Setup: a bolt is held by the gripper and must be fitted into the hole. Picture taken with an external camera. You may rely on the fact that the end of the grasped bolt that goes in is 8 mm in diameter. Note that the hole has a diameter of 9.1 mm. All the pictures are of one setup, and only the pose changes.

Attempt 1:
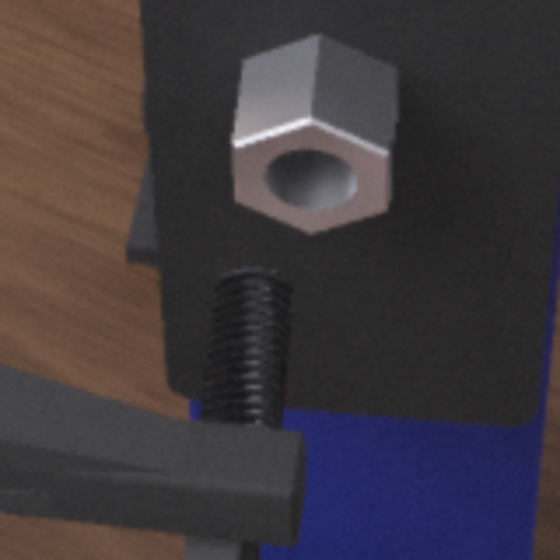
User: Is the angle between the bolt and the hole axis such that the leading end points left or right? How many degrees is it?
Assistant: left, 1.1 deg

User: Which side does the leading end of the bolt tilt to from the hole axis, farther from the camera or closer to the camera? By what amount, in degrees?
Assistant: closer, 7.5 deg

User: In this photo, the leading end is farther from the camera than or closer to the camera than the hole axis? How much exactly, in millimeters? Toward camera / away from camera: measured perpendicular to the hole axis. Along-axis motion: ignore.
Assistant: farther, 3 mm
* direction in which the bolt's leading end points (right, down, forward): [0.17, -0.83, 0.53]

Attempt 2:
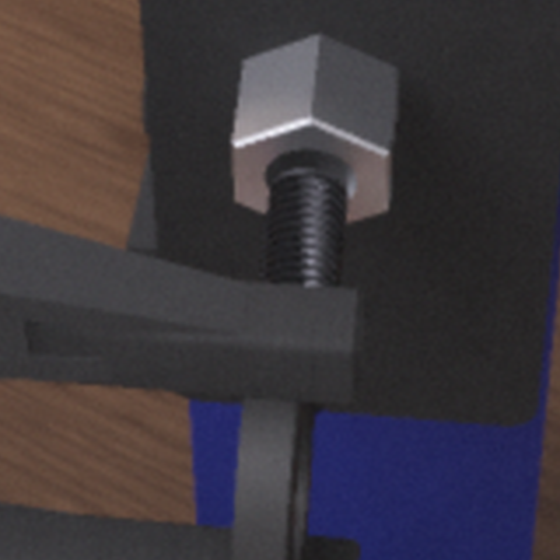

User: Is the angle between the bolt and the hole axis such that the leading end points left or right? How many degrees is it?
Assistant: 0.0 deg

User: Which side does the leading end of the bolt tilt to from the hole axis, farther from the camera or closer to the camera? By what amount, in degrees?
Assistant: 0.0 deg

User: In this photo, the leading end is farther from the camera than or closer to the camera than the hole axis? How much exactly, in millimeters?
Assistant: 0 mm
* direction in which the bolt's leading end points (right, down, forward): [0.19, -0.75, 0.64]

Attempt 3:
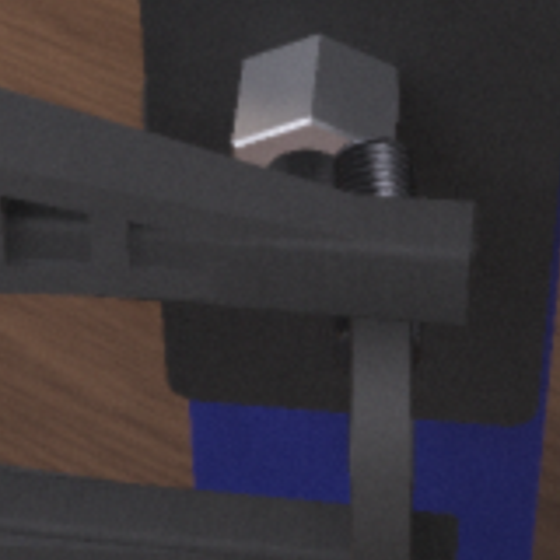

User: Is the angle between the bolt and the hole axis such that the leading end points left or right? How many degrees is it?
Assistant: left, 4.4 deg

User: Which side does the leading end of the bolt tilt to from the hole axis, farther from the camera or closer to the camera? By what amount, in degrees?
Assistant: farther, 6.8 deg

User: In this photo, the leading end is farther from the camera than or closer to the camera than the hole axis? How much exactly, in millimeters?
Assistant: closer, 8 mm
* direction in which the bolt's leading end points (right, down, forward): [0.12, -0.67, 0.73]

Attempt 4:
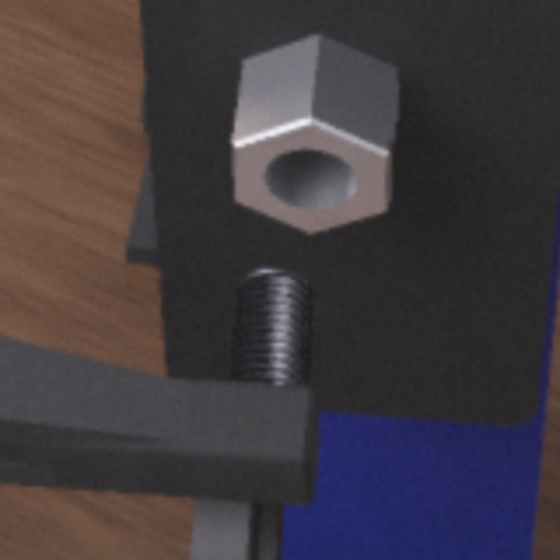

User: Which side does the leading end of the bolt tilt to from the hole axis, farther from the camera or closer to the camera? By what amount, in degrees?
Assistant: farther, 9.5 deg
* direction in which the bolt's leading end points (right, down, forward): [0.21, -0.63, 0.75]

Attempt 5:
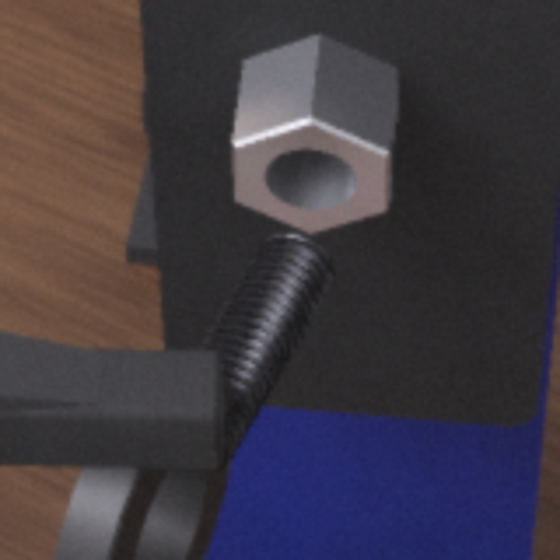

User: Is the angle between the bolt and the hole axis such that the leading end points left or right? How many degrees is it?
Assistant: right, 18.0 deg

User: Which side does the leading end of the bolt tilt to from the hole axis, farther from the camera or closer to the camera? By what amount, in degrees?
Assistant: farther, 3.7 deg

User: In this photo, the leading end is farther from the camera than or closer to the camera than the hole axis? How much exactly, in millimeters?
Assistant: 0 mm
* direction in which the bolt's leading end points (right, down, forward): [0.49, -0.63, 0.60]

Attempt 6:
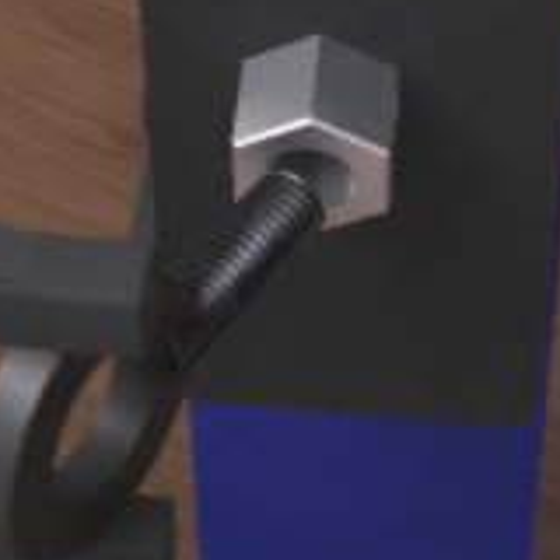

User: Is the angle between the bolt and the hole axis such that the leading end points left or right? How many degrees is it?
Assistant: right, 27.8 deg

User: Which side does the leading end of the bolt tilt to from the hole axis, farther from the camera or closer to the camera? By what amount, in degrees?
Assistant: farther, 7.0 deg

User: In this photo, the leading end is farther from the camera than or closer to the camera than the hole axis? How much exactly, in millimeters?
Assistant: 0 mm
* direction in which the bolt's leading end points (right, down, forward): [0.63, -0.53, 0.56]

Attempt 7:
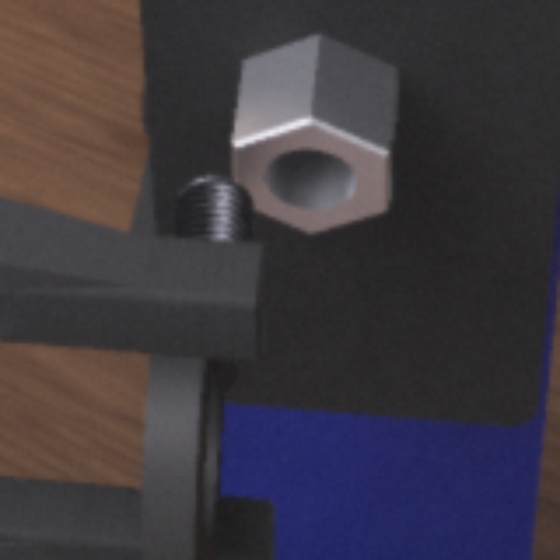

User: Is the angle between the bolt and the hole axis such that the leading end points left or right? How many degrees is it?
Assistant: left, 0.8 deg

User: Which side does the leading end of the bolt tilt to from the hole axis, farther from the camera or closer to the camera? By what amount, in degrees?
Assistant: farther, 12.0 deg

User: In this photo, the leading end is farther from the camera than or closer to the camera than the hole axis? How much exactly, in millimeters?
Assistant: farther, 2 mm
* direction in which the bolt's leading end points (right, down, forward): [0.18, -0.60, 0.78]
